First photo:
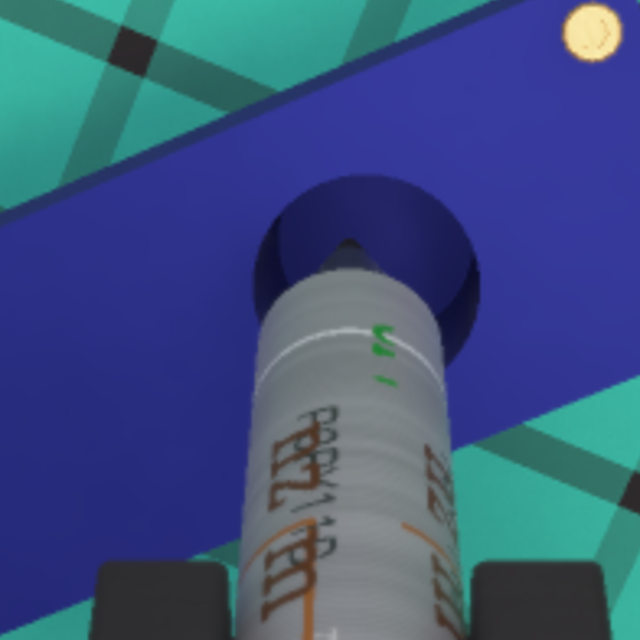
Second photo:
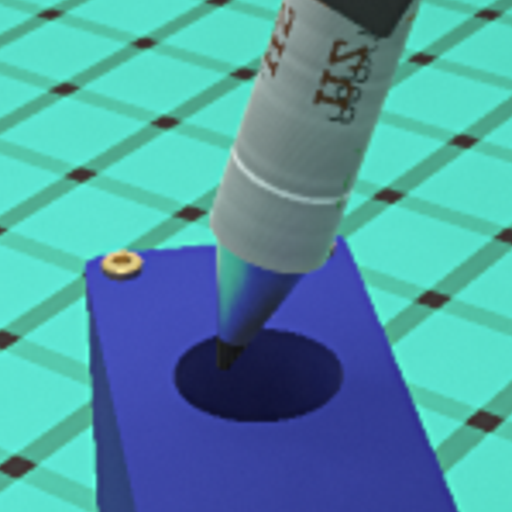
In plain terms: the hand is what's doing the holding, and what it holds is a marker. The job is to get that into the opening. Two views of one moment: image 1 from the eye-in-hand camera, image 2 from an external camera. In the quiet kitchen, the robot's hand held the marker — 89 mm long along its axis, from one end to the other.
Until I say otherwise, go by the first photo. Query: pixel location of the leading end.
(349, 245)
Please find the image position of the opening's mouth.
(366, 287)
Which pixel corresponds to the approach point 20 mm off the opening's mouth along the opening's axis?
(358, 323)
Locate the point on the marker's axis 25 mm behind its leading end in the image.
(349, 367)
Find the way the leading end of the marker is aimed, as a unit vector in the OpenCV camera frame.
[0.00, -0.45, 0.89]
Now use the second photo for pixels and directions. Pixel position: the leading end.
(222, 367)
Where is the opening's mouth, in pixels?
(258, 374)
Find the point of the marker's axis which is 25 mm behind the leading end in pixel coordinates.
(275, 217)
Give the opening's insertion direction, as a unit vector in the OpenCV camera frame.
[0.04, 0.93, 0.36]
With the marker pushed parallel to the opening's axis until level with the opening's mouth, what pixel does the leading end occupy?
(222, 376)
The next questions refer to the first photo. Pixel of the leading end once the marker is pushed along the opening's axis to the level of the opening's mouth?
(350, 243)
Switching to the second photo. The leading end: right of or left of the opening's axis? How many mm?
4.9 mm left
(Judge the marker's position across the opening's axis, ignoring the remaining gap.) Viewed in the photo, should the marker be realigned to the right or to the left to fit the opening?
Right
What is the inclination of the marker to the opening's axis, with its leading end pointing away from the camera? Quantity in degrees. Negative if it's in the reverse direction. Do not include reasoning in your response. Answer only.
2
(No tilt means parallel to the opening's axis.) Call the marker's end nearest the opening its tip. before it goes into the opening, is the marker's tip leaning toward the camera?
no
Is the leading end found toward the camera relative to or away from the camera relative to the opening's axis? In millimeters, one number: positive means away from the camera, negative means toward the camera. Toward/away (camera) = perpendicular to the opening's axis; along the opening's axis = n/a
-0.4
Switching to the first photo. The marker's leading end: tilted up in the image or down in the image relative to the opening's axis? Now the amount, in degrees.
18° up
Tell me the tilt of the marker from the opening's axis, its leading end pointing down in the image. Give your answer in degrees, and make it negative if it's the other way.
-18
